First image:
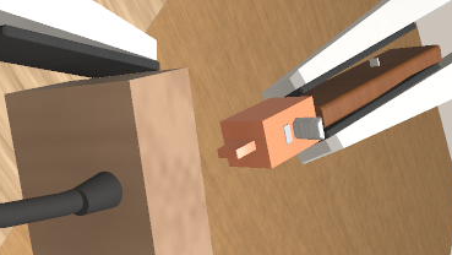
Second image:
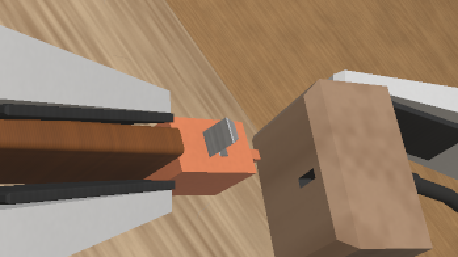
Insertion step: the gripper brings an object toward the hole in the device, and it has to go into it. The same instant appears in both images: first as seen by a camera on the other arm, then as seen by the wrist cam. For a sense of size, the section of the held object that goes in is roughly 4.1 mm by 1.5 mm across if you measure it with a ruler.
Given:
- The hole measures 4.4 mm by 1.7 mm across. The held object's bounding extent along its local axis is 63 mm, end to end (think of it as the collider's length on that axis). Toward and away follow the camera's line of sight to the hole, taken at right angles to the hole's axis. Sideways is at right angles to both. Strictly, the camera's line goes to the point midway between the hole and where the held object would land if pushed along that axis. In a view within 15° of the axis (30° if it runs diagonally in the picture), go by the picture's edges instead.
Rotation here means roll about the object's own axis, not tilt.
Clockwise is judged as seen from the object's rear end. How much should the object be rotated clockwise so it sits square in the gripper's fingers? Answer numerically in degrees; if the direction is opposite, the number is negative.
22.4
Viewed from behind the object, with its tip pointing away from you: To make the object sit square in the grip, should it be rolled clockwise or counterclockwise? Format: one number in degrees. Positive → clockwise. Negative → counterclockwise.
22.4
